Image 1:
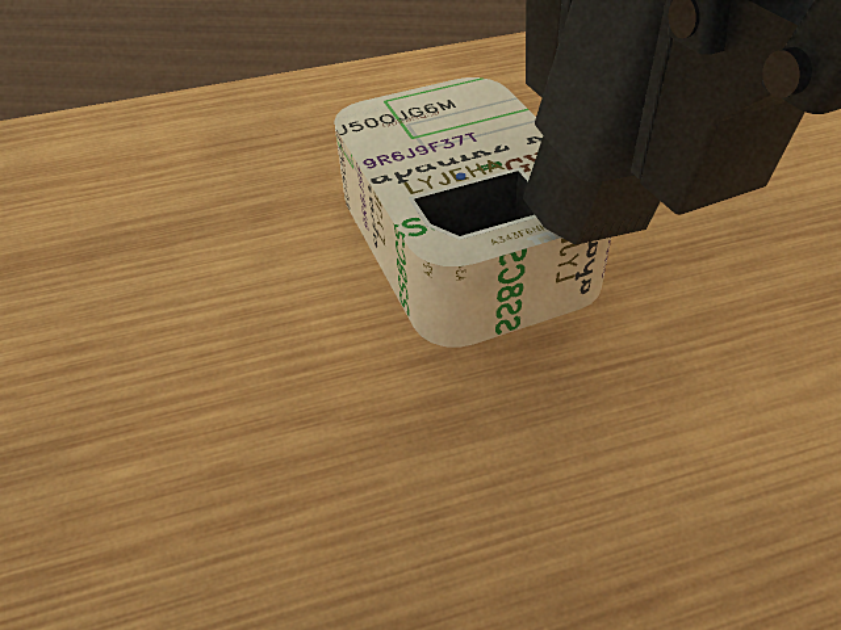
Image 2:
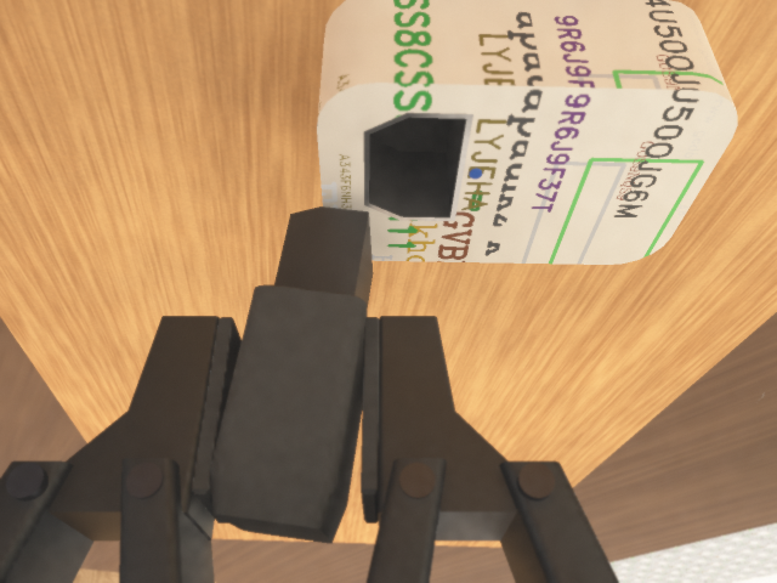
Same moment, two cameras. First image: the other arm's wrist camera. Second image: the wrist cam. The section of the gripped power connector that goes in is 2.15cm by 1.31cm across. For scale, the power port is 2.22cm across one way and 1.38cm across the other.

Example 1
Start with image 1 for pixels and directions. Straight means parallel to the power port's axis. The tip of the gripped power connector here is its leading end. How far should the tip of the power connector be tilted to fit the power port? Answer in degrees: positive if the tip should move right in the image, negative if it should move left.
+11°

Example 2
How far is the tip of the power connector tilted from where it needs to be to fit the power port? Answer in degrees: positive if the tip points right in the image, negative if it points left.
-11°

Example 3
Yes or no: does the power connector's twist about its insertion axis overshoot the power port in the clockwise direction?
No

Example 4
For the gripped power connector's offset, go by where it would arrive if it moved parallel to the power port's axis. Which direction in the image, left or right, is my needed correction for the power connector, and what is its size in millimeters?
Left, 20 mm

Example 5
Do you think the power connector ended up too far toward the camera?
Yes

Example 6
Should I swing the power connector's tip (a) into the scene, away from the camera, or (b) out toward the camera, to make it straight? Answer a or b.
b

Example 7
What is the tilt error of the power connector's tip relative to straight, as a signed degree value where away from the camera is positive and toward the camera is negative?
+2°

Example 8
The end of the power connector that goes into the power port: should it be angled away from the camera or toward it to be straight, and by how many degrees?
Toward the camera, 2°
